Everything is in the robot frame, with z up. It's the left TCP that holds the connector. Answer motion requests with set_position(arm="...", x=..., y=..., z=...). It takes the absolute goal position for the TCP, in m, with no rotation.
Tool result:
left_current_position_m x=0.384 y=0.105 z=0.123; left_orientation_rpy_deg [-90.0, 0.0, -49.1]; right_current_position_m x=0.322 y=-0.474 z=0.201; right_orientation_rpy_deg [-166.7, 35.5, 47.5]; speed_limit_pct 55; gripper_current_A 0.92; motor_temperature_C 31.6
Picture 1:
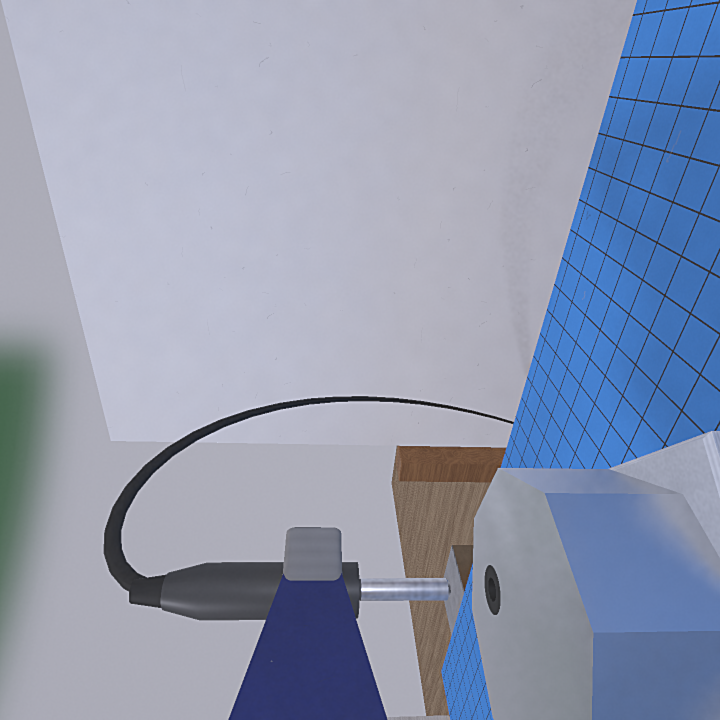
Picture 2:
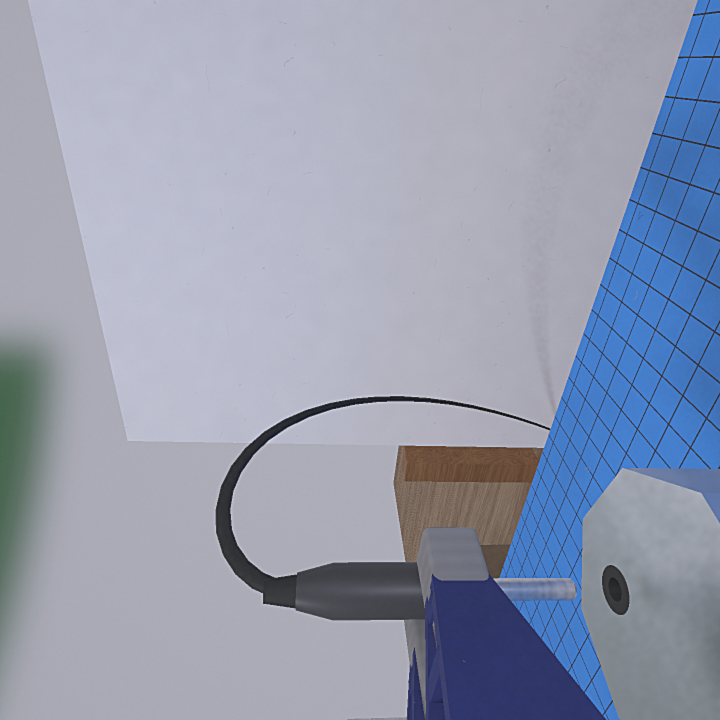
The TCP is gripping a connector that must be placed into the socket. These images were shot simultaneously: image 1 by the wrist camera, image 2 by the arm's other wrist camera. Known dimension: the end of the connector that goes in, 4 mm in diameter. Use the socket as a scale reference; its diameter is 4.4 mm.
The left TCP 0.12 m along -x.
set_position(arm="left", x=0.264, y=0.105, z=0.123)

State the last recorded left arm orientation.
[-90.0, 0.0, -49.1]
